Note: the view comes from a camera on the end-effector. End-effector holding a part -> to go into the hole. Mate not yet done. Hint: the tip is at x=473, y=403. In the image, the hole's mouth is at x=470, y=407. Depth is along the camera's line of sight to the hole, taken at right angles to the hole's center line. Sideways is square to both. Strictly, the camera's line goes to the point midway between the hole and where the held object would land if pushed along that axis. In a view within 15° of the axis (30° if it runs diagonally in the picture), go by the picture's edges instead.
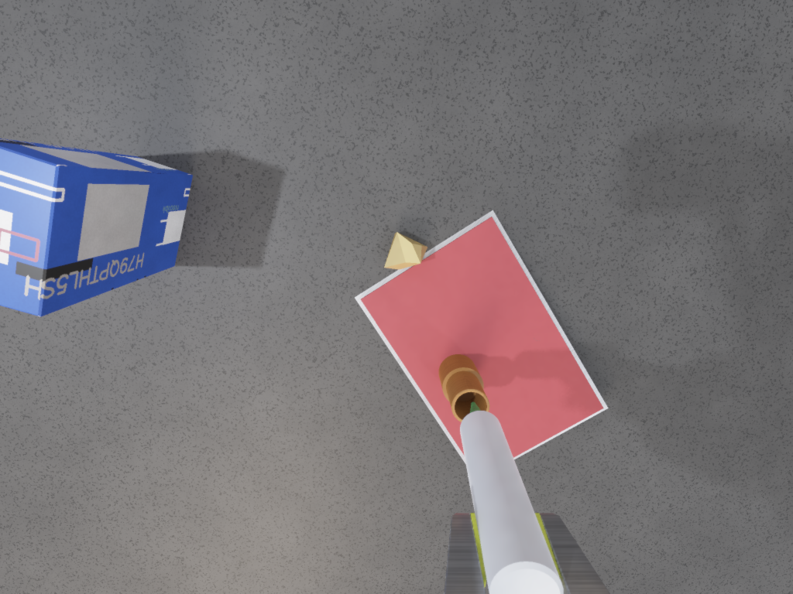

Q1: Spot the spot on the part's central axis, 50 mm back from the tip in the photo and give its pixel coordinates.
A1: x=490, y=465

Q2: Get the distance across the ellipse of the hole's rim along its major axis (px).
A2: 33 px

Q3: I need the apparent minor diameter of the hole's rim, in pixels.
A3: 30 px

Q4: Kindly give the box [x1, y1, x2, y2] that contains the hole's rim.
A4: [454, 391, 486, 421]

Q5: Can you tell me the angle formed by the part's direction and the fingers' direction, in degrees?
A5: 17°

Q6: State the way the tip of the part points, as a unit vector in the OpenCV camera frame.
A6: [0.07, -0.18, 0.98]

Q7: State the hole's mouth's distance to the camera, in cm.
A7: 21.0 cm

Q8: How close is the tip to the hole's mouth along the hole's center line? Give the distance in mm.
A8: 4 mm

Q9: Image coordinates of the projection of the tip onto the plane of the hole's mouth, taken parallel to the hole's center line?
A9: x=471, y=400

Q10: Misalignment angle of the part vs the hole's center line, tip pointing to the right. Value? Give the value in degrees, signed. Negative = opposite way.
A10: 3

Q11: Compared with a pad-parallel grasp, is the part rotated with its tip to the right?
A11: yes

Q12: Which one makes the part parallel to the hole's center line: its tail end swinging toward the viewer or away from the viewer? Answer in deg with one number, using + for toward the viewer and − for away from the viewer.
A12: -1

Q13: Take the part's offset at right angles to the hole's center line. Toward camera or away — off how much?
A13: 3 mm toward the camera.

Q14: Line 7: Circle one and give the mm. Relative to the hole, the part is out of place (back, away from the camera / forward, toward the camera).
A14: Forward, toward the camera, 3 mm

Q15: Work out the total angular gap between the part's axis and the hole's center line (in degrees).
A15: 3°
